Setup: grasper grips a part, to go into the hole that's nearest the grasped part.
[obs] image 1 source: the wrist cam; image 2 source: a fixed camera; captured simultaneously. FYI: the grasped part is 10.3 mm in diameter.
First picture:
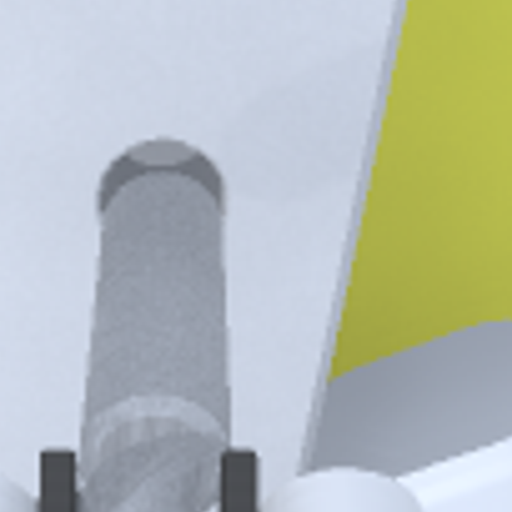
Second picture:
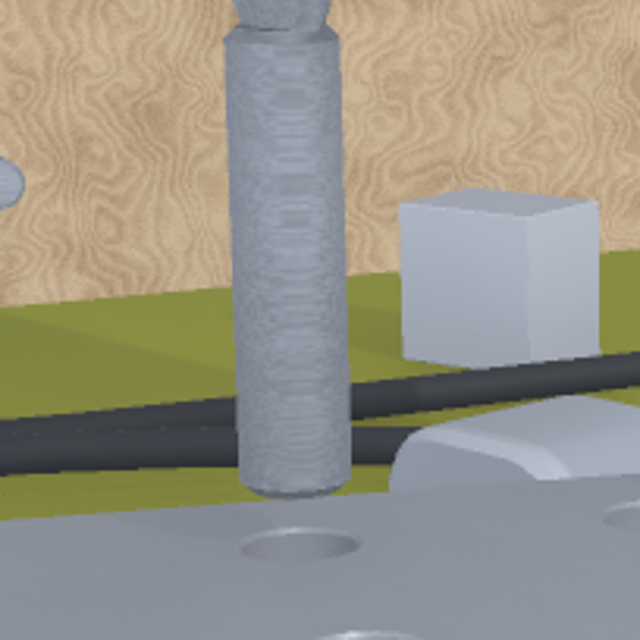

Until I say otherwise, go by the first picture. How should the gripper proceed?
It's lined up and straight, so slide it straight in.
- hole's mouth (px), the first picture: (162, 202)
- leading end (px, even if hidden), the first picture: (162, 224)
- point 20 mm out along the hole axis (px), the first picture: (163, 296)
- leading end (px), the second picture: (296, 487)
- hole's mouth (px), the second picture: (299, 544)
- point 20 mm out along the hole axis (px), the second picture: (292, 334)
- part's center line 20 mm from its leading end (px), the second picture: (289, 276)
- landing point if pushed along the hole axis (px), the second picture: (298, 544)
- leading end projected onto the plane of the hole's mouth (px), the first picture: (162, 200)
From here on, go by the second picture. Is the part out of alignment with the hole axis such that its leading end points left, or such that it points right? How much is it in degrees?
0 degrees
